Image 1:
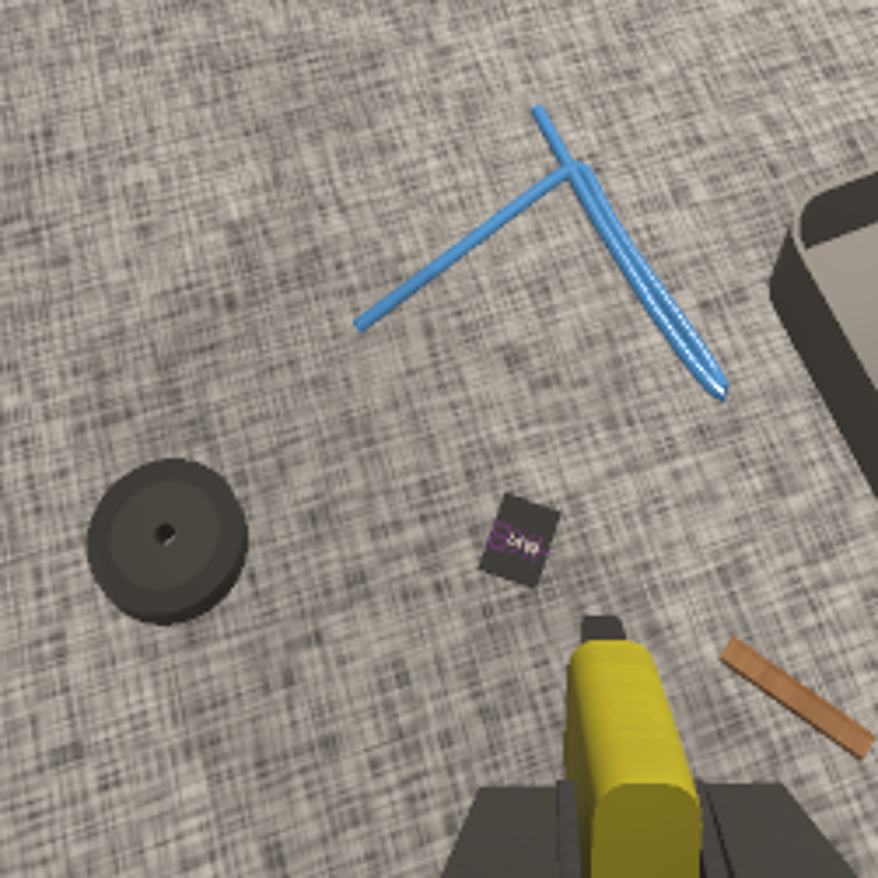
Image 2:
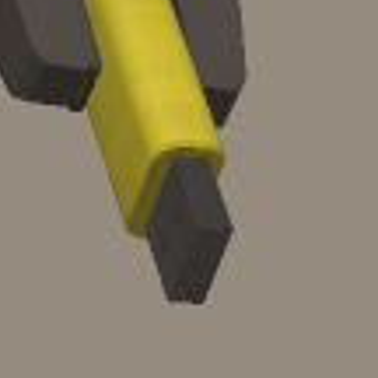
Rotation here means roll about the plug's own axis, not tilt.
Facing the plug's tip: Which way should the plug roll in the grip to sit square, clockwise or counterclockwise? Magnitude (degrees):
Clockwise, 3 deg
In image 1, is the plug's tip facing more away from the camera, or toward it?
Away
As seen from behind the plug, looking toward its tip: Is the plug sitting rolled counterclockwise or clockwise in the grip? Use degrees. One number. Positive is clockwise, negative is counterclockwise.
3
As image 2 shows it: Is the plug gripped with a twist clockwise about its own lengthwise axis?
No
